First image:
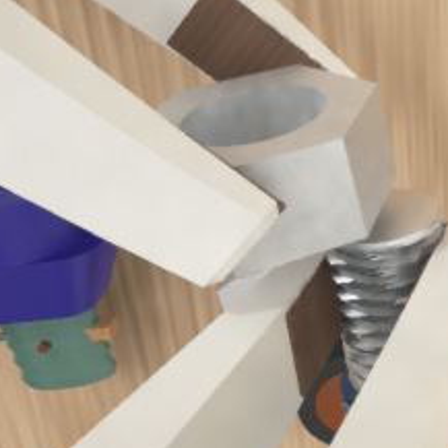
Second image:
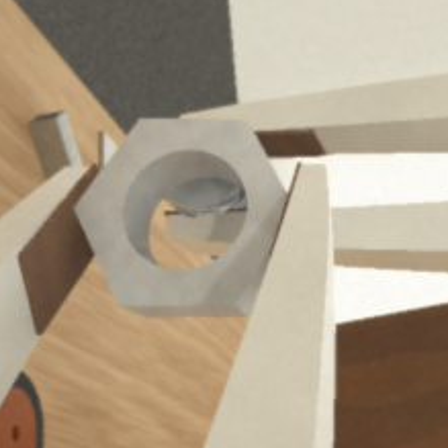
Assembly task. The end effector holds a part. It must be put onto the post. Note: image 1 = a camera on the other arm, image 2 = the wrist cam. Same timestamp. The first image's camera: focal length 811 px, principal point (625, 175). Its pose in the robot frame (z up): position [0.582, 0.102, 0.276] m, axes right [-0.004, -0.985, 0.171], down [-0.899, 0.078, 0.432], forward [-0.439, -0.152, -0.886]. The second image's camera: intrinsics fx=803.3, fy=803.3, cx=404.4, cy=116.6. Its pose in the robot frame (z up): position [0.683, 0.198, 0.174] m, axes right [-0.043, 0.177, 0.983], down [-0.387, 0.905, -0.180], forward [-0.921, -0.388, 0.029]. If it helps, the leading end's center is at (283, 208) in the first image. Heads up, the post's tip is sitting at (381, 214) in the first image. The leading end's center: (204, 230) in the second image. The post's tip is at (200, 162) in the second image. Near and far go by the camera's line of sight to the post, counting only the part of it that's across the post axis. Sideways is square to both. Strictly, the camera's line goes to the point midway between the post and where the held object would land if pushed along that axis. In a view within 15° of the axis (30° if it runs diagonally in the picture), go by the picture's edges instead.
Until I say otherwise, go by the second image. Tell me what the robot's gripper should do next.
Tilt the part's rear end 4 deg left and 2 deg up in the image, pivoting on its leading end. Move the part 3.5 mm left and 17.4 mm up in the image. Then guide it straight on.
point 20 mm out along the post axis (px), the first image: (367, 121)
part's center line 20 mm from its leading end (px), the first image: (255, 115)
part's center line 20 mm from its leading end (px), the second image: (185, 208)
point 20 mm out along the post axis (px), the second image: (176, 131)
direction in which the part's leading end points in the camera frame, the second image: [-0.04, 0.35, 0.94]
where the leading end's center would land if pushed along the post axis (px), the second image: (208, 234)
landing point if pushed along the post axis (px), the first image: (287, 223)
